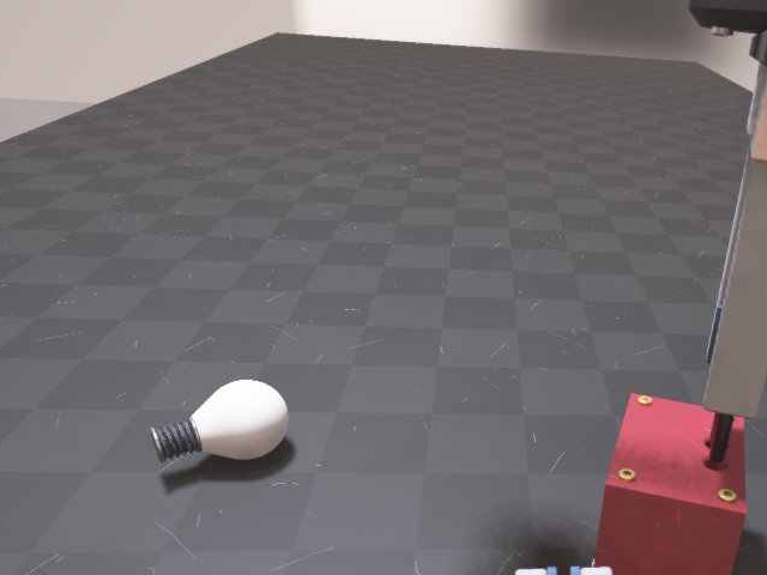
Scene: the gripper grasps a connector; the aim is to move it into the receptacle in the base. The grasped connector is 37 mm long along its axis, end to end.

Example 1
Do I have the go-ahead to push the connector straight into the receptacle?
Yes. It's lined up and straight, so slide it straight in.
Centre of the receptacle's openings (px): (715, 453)
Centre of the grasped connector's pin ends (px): (716, 448)
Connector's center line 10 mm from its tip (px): (722, 421)
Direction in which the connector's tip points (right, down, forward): [-0.09, 0.90, 0.42]
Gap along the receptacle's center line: 2.0 mm
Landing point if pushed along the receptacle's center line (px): (715, 453)
